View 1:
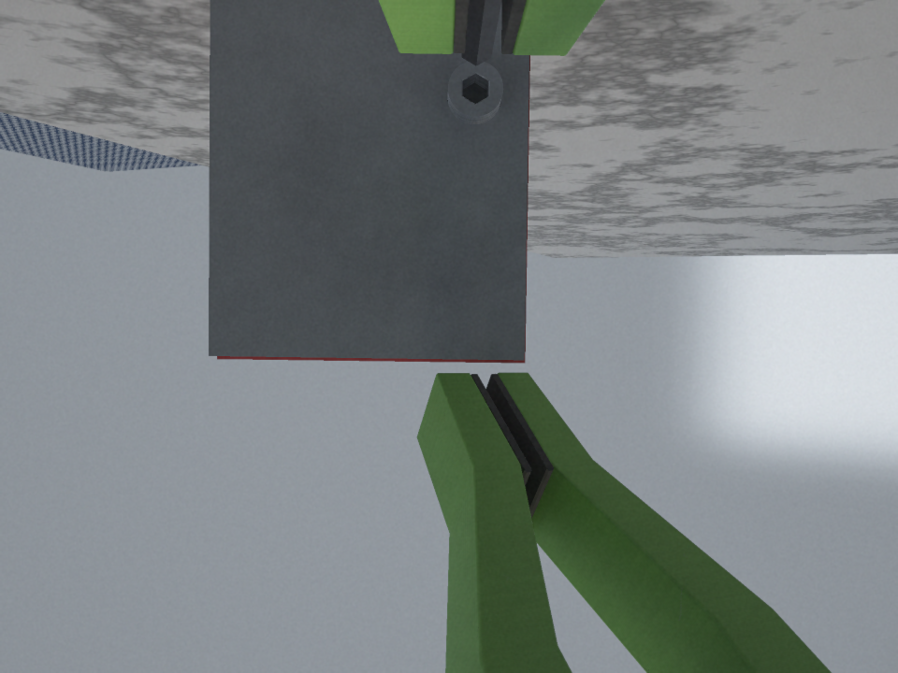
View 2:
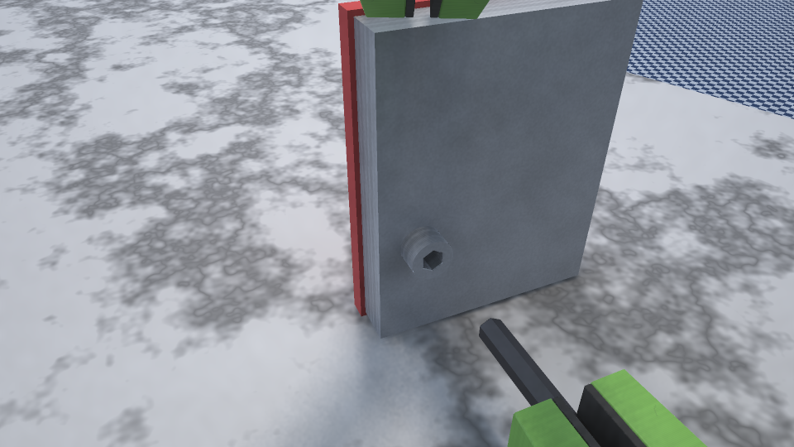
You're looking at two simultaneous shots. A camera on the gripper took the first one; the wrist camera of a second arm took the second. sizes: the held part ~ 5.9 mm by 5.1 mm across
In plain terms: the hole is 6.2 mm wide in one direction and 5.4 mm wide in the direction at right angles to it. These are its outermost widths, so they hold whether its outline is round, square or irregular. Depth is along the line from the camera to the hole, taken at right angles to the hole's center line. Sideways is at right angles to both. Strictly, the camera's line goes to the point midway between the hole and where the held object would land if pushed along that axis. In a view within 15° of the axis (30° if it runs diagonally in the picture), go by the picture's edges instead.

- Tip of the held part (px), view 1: (476, 49)
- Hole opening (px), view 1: (475, 88)
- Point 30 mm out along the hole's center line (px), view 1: (482, 39)
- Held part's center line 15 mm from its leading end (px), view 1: (480, 18)
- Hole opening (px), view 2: (433, 260)
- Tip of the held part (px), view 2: (488, 326)
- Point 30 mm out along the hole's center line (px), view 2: (497, 344)
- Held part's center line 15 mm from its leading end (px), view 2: (528, 377)
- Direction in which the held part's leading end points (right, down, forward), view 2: [-0.40, -0.54, 0.74]
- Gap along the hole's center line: 25.1 mm
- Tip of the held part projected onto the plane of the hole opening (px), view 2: (436, 259)
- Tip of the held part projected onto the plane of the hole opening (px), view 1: (471, 89)

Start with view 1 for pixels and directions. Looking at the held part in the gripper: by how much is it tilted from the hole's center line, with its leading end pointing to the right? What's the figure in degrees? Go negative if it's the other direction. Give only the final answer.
0

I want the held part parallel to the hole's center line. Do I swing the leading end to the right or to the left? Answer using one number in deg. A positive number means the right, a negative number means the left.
0
